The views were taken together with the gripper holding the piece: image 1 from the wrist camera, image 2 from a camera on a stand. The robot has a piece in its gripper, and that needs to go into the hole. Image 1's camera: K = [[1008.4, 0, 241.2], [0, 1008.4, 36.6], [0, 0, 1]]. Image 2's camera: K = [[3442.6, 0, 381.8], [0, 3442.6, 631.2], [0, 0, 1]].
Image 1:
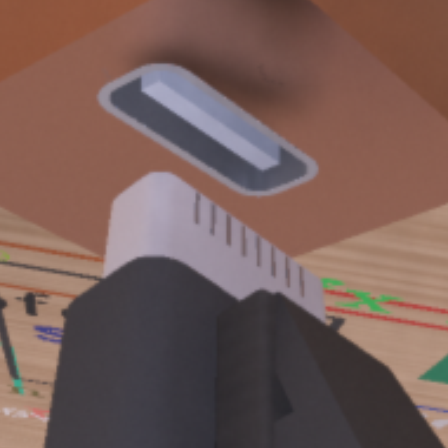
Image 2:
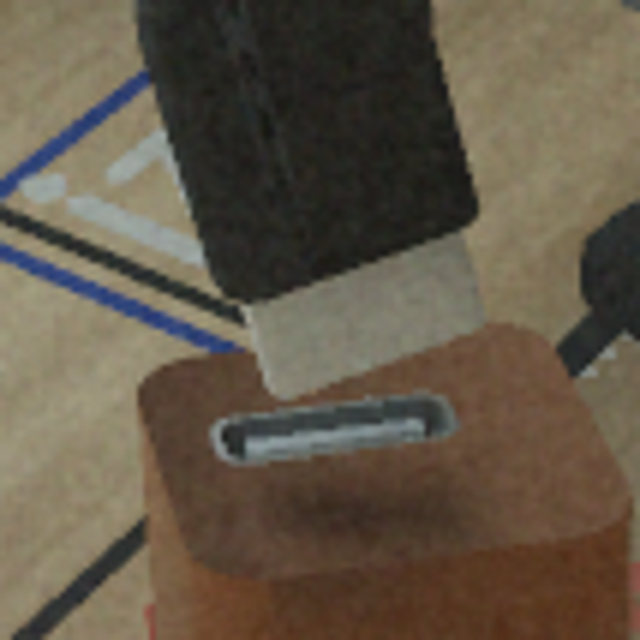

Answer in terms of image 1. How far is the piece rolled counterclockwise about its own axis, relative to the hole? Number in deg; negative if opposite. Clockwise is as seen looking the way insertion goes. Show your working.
Across its leading end, its midline runs from (131, 184) to (302, 302)
Matched to the hole, that would run from (140, 178) to (293, 307)
So it's rolled about 6° counterclockwise
Final answer: 6
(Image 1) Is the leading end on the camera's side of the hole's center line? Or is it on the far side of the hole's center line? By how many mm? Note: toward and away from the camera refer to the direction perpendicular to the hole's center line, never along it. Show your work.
Image 1: leading end at (221, 246), hole at (214, 135)
Image 2: leading end at (376, 354), hole at (334, 428)
Let g be the gap along the axis, d the offset away from image 1's camera, and s the offset to the right in image 1
s ≈ 0.8 mm
In image 1 it looks 10.1 mm out along the axis: 0.84 g + 0.54 d = 10.1
In image 2 it looks 4.4 mm across the axis (right is positive): 0.88 d + 0.48 s = 4.4
Solving: g = 9.1 mm, d = 4.6 mm
Final answer: far side, 4.6 mm
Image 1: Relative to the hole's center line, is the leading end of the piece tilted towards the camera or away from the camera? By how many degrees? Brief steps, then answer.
If it were straight, the piece would be seen about 63° from end-on
It's seen about 49° from end-on
Its tail end leans 63 - 49 = 14° towards the camera, so its leading end points away from the camera
Final answer: away, 14 degrees
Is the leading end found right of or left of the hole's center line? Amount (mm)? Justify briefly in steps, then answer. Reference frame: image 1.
Leading end at (221, 246), hole at (214, 135)
Gap along the axis ≈ 9.1 mm
Pushed straight in, it lands at (221, 161)
Its miss has a component of 8.2 px right
Scale that way ≈ 10.47 px/mm
Offset = 8.2 / 10.47 = 0.8 mm
Final answer: right, 0.8 mm
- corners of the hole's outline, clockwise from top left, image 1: (99, 96), (164, 63), (317, 171), (255, 195)
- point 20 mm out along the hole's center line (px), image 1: (211, 343)
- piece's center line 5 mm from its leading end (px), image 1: (220, 290)
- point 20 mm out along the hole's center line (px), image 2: (328, 248)
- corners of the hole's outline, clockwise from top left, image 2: (216, 424), (436, 395), (454, 432), (229, 462)
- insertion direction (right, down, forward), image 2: [0.02, 0.83, 0.55]
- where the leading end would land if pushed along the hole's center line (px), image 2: (379, 434)
